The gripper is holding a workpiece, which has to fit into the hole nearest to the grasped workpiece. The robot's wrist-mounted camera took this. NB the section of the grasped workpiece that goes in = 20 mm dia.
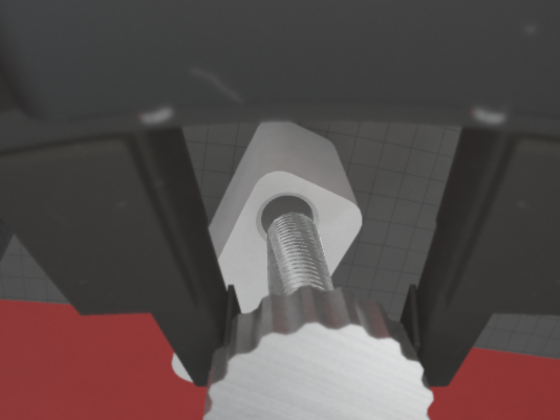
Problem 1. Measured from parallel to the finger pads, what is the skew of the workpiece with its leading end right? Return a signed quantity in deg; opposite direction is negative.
-5.5
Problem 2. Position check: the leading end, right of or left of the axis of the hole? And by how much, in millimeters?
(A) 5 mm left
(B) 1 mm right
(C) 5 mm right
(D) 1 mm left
B
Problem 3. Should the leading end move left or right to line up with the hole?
Left
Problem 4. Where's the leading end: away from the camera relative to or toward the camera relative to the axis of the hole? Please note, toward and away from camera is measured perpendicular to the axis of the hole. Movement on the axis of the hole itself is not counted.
Away
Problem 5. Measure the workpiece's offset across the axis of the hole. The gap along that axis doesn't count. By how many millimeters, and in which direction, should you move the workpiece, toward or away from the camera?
3 mm toward the camera
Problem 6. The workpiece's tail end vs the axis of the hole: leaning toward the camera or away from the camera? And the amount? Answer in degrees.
Toward, 5.3°
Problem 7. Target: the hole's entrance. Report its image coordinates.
(287, 221)
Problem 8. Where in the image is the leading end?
(292, 236)
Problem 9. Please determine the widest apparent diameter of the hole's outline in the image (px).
53 px
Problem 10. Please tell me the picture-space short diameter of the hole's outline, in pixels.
47 px
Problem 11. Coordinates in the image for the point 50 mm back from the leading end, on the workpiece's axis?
(301, 294)
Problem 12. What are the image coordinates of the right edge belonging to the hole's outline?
(313, 218)
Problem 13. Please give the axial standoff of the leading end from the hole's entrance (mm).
9 mm
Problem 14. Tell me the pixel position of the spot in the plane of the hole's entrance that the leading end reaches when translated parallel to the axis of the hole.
(291, 226)
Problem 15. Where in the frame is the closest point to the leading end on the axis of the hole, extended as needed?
(288, 230)
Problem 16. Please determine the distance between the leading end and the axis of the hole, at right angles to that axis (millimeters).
3 mm
